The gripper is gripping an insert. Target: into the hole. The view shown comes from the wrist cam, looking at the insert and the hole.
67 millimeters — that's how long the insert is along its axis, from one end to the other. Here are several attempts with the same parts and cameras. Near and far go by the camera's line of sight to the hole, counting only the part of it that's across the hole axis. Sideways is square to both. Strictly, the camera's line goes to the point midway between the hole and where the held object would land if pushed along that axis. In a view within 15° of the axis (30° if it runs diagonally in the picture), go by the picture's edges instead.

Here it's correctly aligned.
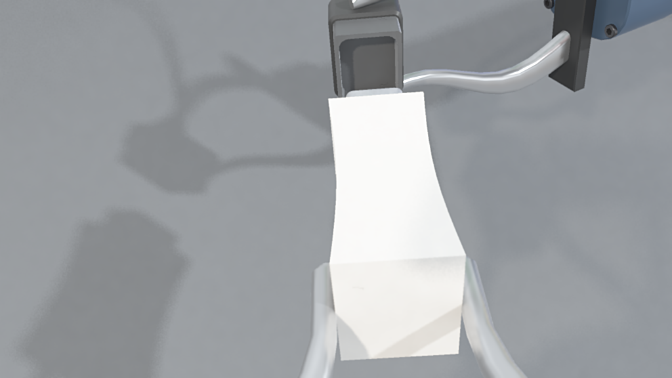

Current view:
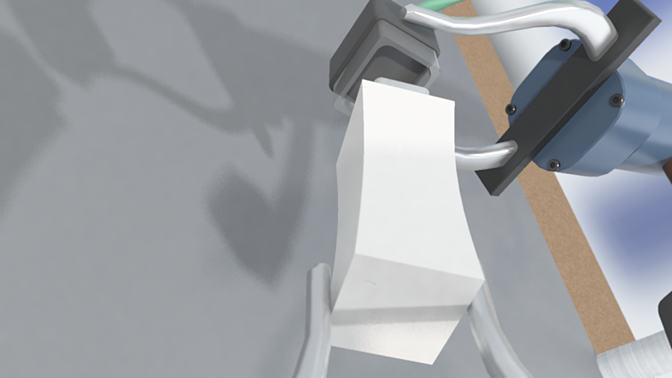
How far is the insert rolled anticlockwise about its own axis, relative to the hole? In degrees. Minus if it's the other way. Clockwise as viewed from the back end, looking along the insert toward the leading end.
18
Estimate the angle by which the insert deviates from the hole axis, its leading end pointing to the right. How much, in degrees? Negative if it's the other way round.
3
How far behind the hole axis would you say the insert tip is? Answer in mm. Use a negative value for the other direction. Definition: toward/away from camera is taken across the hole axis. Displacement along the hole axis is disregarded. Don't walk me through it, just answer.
0.3
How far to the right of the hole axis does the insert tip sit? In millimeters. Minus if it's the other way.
0.8
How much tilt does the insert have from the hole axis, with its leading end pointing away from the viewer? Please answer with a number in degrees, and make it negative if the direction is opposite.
-2
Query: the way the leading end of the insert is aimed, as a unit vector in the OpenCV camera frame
[0.06, -0.65, 0.75]

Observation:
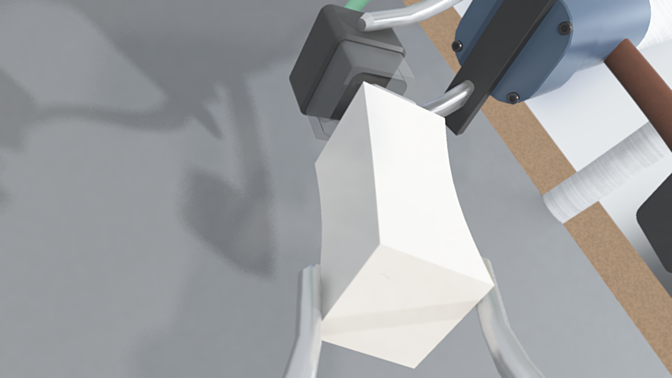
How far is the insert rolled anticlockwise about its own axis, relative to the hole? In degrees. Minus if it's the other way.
-3
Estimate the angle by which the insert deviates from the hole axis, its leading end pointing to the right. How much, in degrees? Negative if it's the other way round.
10
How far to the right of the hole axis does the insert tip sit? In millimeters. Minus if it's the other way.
1.3
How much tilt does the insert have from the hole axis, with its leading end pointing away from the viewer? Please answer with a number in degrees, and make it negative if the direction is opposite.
17
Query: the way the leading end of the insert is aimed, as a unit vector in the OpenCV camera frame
[-0.01, -0.62, 0.79]
